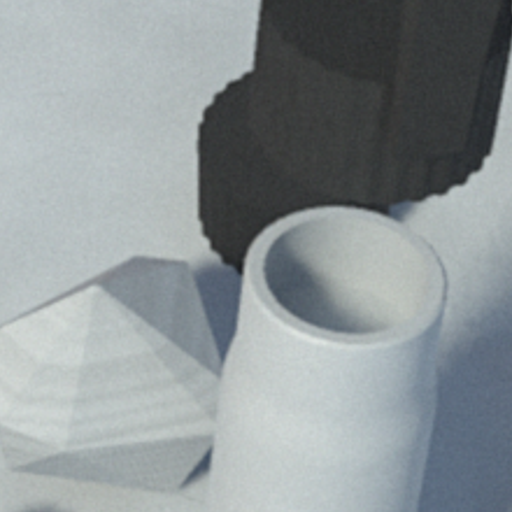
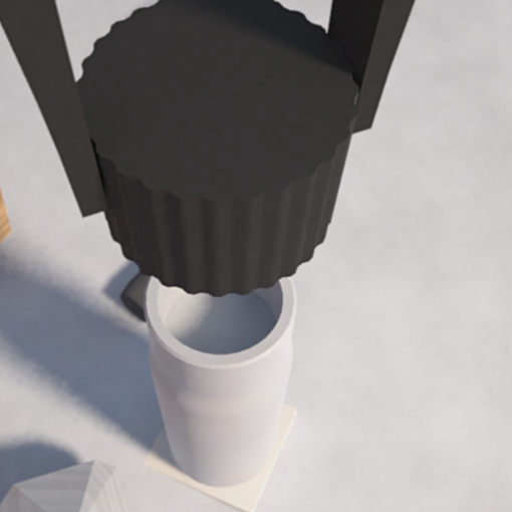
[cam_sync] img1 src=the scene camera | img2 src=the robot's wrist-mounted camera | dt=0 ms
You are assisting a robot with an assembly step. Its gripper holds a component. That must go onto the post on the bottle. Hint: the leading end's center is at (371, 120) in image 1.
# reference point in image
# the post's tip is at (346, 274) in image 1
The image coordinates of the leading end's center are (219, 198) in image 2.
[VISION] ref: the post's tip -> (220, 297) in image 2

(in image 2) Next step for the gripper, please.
It's lined up and straight, so push it straight on.
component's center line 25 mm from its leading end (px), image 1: (388, 5)
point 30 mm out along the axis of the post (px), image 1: (366, 147)
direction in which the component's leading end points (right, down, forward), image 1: [-0.08, 0.72, 0.69]
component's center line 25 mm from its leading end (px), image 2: (217, 91)
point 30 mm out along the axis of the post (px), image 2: (219, 219)
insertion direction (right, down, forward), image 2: [-0.02, 0.42, 0.91]
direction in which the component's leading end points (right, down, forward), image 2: [-0.02, 0.41, 0.91]
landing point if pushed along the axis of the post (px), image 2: (220, 297)
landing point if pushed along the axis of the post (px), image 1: (347, 274)
